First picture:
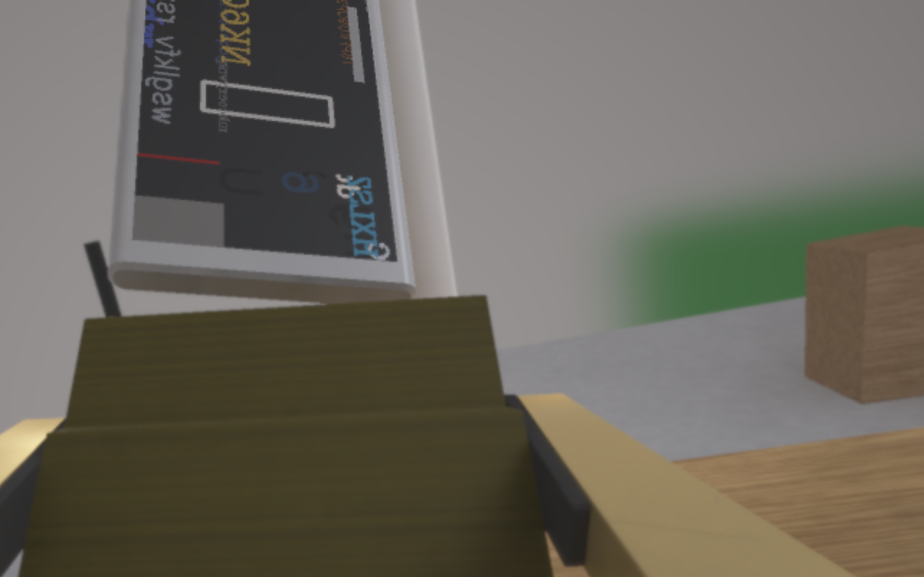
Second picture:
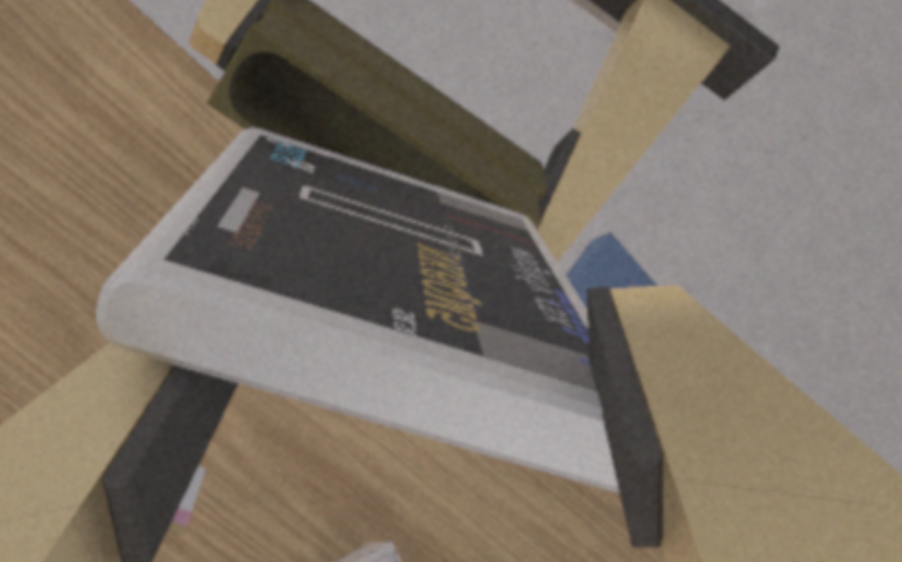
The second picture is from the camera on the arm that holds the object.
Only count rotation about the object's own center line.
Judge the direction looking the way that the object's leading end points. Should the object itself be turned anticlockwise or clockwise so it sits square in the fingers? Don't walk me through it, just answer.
Anticlockwise
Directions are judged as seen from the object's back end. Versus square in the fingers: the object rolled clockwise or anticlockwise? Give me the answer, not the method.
Clockwise
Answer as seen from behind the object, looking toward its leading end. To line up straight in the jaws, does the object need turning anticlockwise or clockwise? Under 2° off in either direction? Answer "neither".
Anticlockwise
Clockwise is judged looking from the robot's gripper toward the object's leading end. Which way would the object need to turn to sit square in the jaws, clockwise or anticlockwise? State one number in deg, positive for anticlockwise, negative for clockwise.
+23
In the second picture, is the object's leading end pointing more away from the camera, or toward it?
Away
